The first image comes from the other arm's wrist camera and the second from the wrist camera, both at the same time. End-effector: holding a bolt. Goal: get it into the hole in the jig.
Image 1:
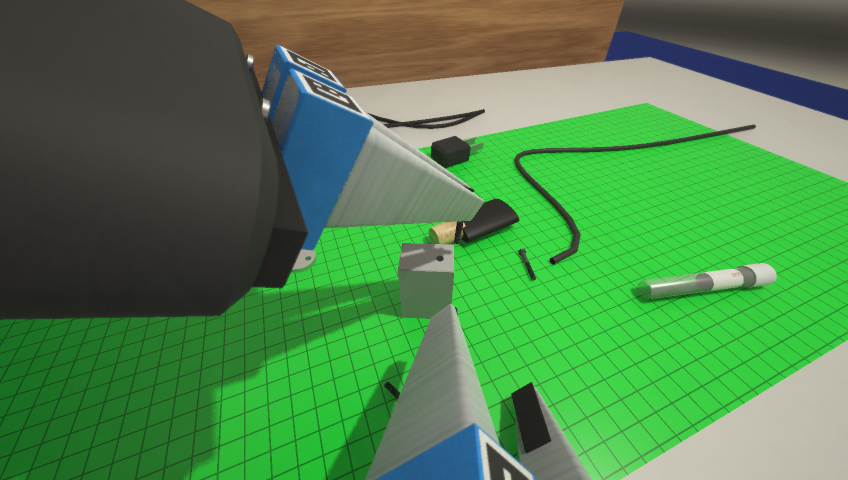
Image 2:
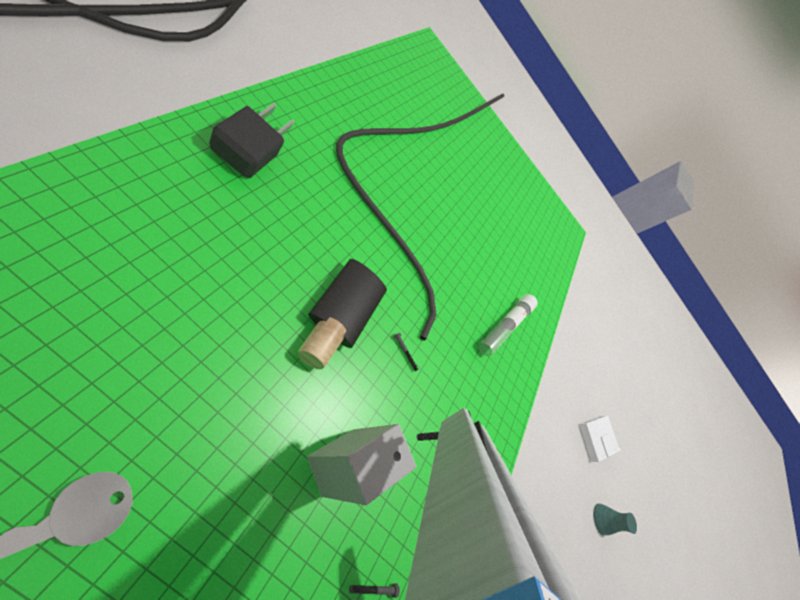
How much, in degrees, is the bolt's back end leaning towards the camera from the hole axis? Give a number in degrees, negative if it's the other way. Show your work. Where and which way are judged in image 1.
If it were straight, the bolt would be seen about 47° from end-on
It's seen about 47° from end-on
Its back end leans 47 - 47 = 0°
So: 0
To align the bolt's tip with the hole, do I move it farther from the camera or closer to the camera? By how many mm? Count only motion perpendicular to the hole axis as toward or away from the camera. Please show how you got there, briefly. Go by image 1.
Image 1: tip at [457, 242], hole at [439, 258]
Image 2: tip at [418, 437], hole at [397, 456]
Let g be the gap along the axis, d the offset away from image 1's camera, and s the offset to the right in image 1
s ≈ 7.8 mm
In image 1 it looks 8.1 mm out along the axis: 0.69 g + 0.72 d - 0.03 s = 8.1
In image 2 it looks 8.7 mm out along the axis: 0.57 g - 0.36 d + 0.74 s = 8.7
Solving: g = 7.8 mm, d = 4.1 mm
So: closer, 4.1 mm
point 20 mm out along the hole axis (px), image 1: [441, 227]
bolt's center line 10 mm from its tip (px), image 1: [459, 226]
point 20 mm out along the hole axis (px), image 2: [429, 456]
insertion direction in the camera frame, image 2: [-0.56, 0.34, 0.76]
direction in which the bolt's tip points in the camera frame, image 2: [-0.60, 0.33, 0.72]
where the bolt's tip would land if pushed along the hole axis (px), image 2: [407, 437]
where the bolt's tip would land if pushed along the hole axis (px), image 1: [456, 253]
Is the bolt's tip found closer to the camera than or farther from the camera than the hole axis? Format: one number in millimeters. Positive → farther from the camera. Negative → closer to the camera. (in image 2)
5.5
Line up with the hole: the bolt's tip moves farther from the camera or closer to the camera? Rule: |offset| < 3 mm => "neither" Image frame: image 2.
closer
